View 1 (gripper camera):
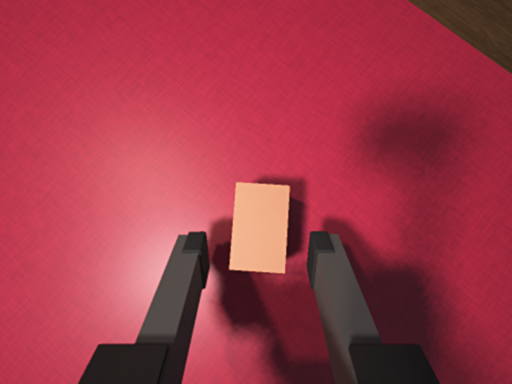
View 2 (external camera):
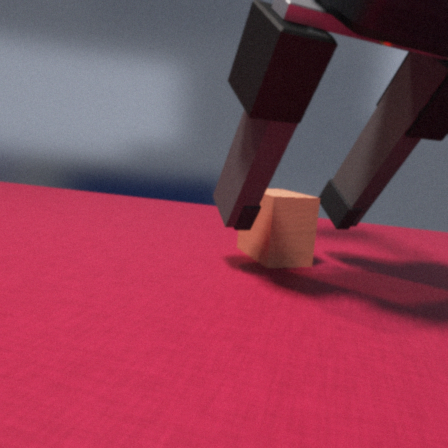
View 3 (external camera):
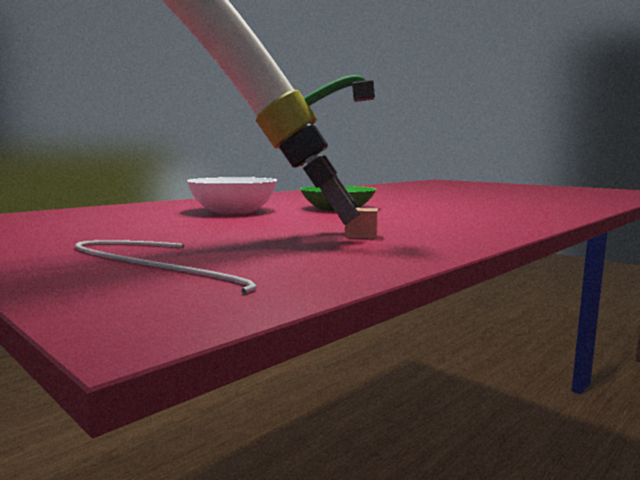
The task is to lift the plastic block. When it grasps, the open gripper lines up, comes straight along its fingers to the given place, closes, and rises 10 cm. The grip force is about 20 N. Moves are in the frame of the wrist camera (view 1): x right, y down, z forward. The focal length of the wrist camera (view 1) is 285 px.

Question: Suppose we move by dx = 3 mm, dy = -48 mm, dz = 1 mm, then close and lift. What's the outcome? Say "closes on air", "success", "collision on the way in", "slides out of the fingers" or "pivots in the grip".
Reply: success

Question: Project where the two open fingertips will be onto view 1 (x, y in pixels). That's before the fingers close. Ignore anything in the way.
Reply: (213, 163) and (312, 163)

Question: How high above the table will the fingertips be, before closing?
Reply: 33 mm
